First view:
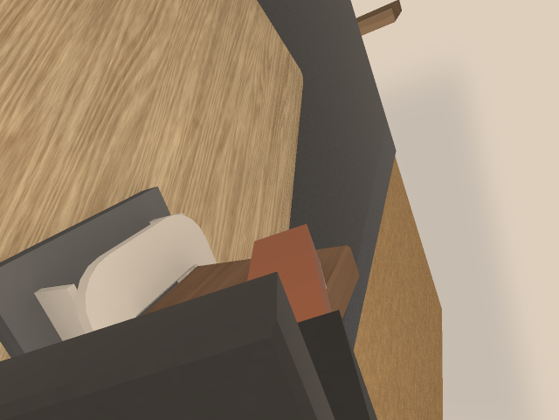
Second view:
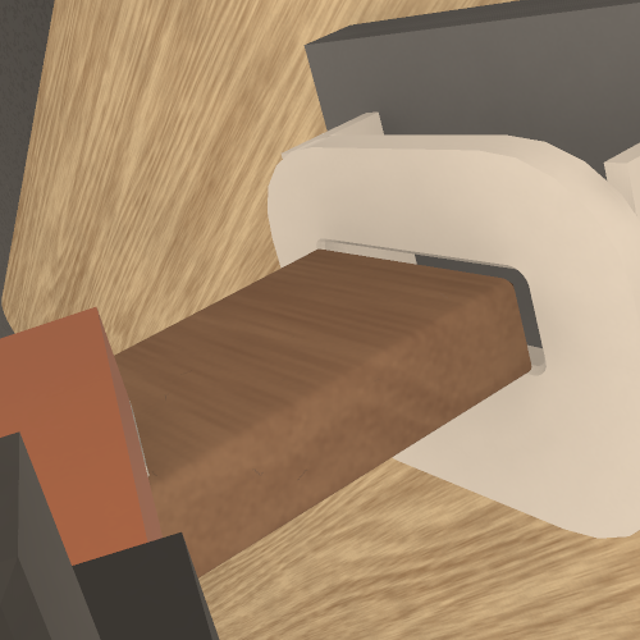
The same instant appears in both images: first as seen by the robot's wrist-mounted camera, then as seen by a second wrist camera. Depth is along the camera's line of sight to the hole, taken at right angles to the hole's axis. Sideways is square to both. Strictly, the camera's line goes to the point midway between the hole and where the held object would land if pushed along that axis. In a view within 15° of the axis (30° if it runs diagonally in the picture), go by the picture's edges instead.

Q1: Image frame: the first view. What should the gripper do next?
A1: It's lined up and straight, so push it straight in.
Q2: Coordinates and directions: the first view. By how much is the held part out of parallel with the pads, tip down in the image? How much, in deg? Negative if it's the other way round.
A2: 0
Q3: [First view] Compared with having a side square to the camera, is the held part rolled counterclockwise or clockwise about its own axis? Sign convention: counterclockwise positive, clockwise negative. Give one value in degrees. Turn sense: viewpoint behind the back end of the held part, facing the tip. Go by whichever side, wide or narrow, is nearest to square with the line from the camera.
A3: 32
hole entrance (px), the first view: [176, 303]
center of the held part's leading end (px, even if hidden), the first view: [176, 303]
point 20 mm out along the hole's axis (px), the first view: [212, 300]
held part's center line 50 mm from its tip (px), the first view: [275, 295]
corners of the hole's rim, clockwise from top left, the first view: [135, 319], [196, 264], [209, 291], [152, 350]
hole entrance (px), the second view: [417, 300]
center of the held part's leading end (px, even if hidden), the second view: [417, 301]
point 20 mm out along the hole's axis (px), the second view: [318, 356]
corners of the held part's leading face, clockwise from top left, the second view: [325, 252], [512, 282], [530, 361], [342, 315]
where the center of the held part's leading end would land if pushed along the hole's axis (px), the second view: [418, 300]
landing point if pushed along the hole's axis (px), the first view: [176, 303]
